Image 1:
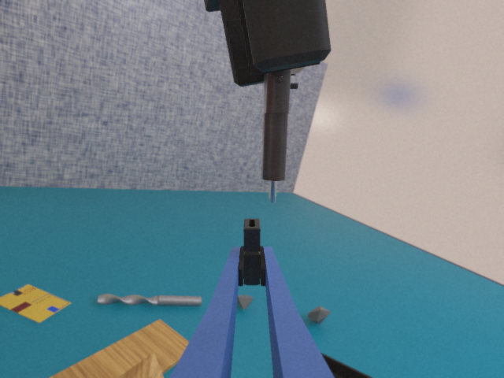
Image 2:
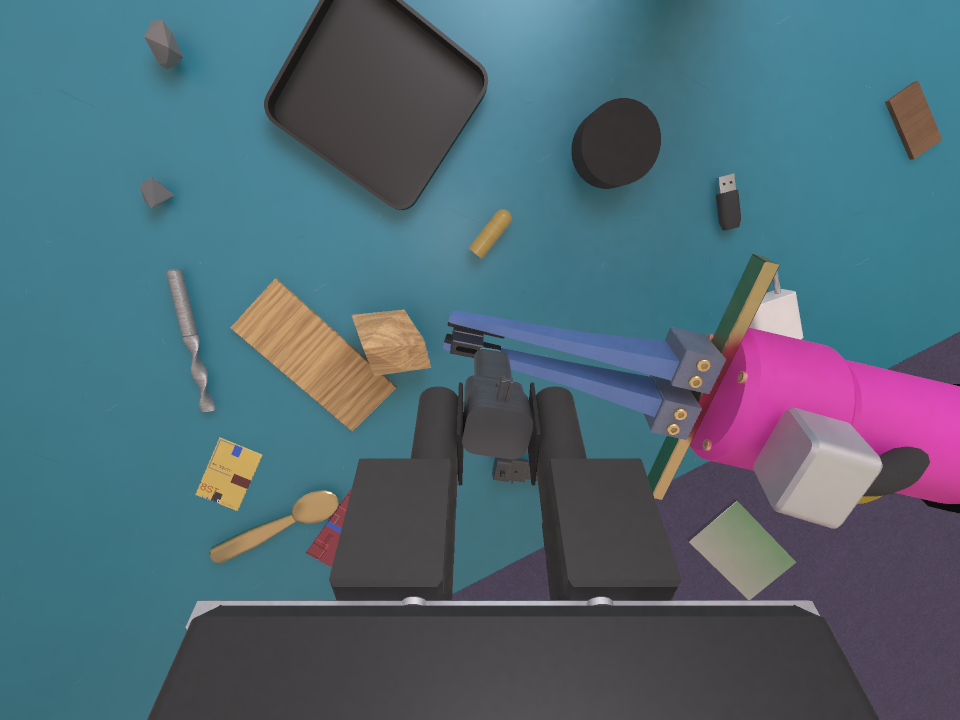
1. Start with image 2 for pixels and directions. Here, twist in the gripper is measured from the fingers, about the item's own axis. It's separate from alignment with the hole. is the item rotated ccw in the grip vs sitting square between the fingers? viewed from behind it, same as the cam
no
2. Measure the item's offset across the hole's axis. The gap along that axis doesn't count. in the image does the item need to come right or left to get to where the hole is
left
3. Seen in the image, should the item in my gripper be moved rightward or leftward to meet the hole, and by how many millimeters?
Leftward, 9.7 mm
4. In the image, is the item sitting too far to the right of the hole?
Yes
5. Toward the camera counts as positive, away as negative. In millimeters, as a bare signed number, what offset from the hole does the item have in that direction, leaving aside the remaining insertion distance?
5.4
